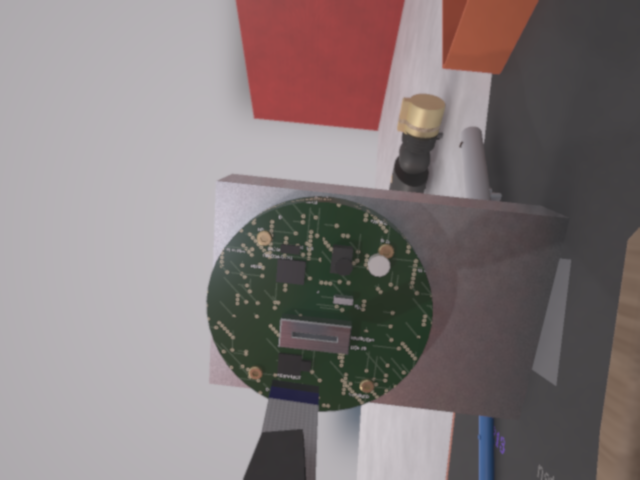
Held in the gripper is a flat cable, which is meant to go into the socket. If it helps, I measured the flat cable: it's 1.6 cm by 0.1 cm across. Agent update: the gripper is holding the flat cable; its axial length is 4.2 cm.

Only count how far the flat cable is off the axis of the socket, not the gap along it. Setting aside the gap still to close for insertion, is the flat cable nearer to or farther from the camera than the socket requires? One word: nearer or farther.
farther

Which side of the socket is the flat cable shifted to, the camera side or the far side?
The far side, 8.4 mm.

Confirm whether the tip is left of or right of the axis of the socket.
Left

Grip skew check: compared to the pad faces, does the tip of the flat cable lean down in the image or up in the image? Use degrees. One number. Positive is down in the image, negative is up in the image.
-1

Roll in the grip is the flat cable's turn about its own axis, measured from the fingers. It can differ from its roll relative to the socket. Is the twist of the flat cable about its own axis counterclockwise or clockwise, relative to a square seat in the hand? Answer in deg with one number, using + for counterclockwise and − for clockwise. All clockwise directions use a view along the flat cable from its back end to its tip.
-14
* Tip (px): (295, 384)
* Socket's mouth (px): (314, 337)
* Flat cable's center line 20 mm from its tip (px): (290, 423)
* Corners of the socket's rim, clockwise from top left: (292, 332), (337, 337), (336, 342), (292, 336)
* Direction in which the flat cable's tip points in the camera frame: [0.02, -0.27, 0.96]

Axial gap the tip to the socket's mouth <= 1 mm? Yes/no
No
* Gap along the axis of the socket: 19.3 mm
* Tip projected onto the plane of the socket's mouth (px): (301, 355)
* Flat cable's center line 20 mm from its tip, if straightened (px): (288, 422)
